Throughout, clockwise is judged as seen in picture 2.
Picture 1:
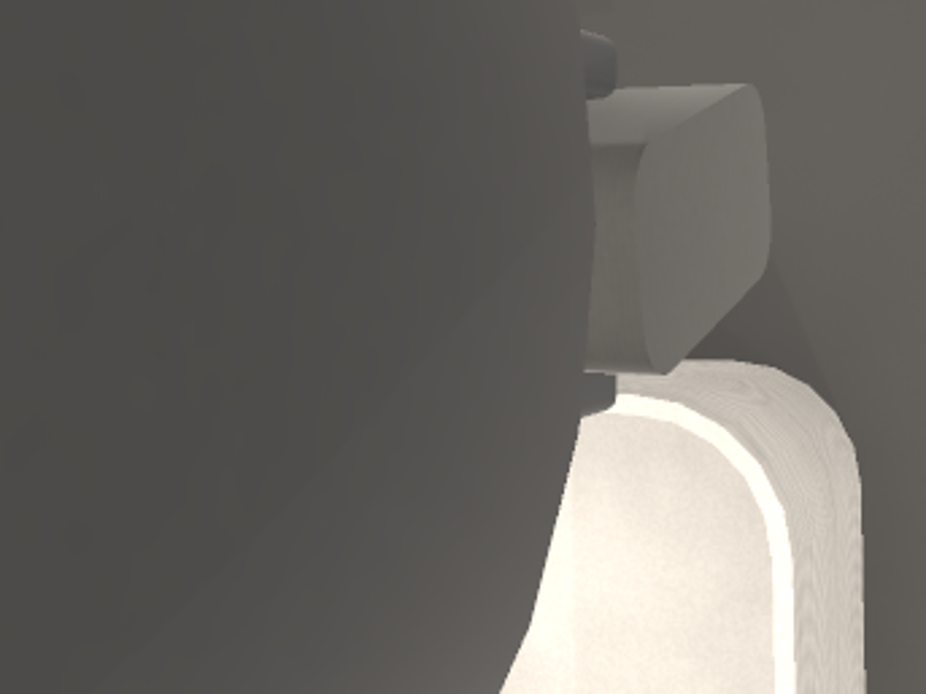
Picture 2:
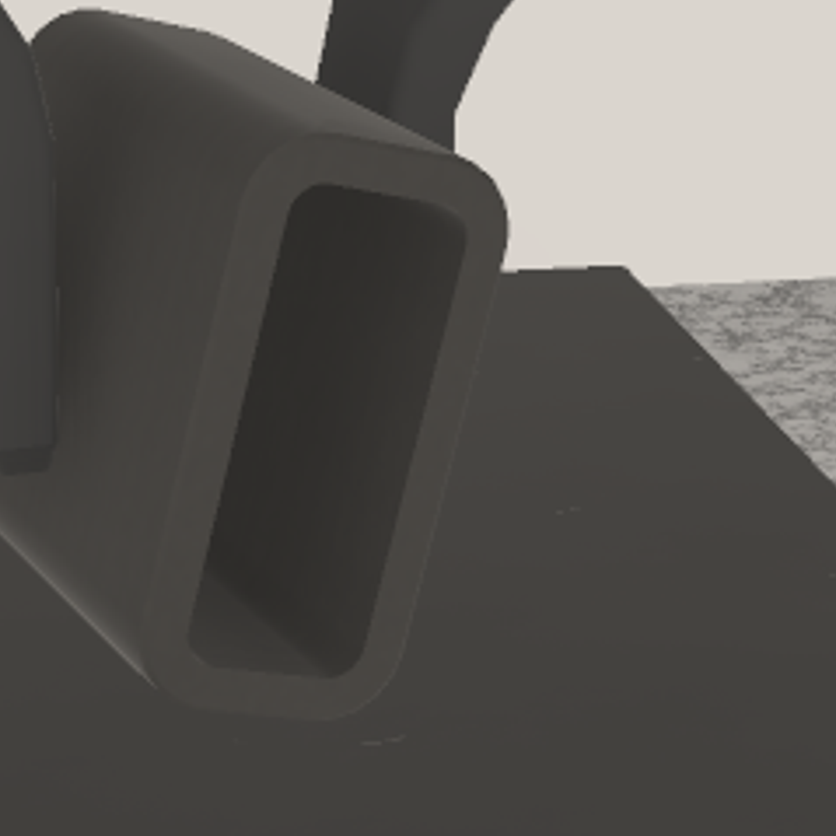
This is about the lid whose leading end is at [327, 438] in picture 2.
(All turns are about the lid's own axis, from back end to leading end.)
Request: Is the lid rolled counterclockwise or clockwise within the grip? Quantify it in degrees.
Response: clockwise, 14 deg
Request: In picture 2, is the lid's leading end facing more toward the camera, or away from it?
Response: toward
